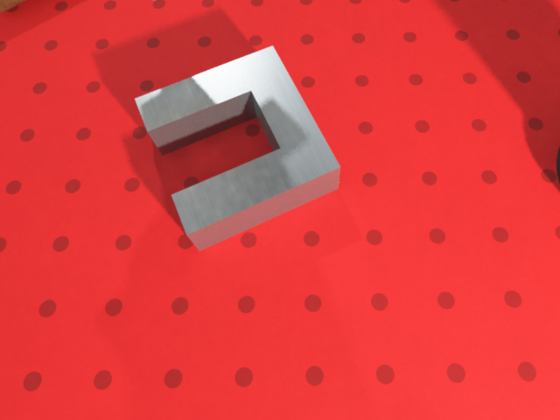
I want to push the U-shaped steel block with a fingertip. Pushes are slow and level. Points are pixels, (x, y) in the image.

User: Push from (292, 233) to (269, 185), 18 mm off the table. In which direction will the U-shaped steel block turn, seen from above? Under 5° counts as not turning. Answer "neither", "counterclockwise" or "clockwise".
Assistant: neither

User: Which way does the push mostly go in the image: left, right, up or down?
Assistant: up
